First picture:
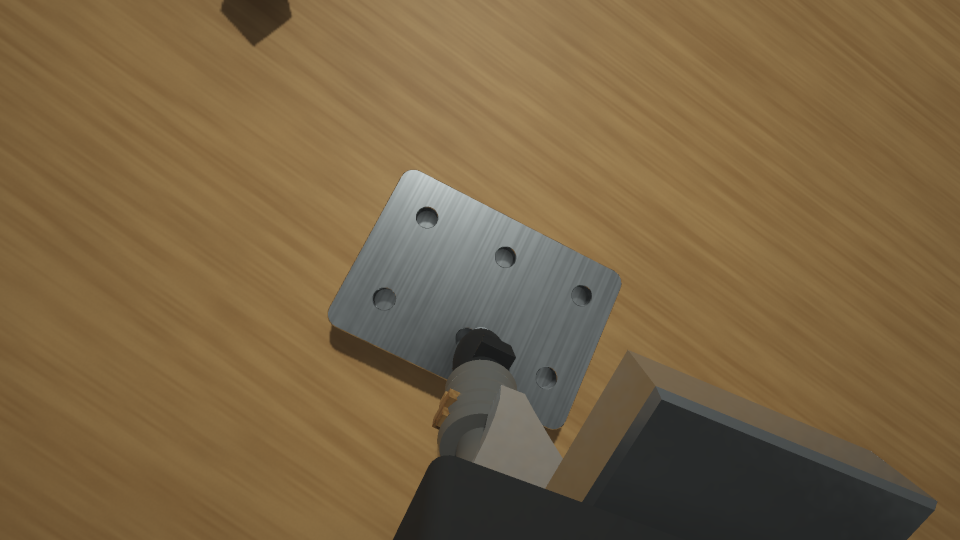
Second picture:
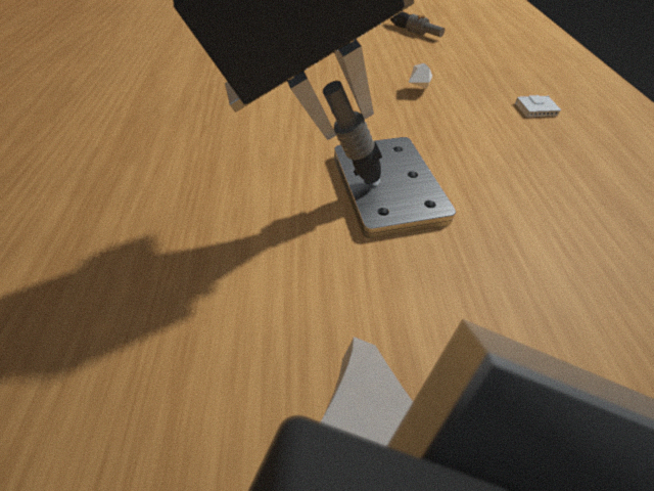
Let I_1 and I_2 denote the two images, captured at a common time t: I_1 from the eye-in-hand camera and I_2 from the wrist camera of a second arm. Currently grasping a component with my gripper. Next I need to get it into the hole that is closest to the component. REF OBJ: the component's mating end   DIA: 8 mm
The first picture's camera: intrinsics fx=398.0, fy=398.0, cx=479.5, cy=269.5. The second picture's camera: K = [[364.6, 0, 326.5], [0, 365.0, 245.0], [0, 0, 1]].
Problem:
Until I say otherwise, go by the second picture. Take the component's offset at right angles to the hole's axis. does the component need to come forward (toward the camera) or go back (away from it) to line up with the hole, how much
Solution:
back, 2.8 mm
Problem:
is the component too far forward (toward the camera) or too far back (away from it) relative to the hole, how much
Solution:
too far forward, 2.8 mm
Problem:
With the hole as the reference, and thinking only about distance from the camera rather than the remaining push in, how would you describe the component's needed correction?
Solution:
Further from the camera
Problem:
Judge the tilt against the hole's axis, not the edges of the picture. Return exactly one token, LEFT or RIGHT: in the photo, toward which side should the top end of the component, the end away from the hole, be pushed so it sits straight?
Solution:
RIGHT
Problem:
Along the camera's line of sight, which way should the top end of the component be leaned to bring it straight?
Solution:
Away from the camera
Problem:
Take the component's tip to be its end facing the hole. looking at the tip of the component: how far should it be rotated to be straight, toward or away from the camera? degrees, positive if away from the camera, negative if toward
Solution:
-13°
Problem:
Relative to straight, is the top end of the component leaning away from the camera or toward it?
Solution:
It leans 13 degrees toward the camera.
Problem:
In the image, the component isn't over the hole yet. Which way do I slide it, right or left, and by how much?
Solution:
Left, 4.6 mm
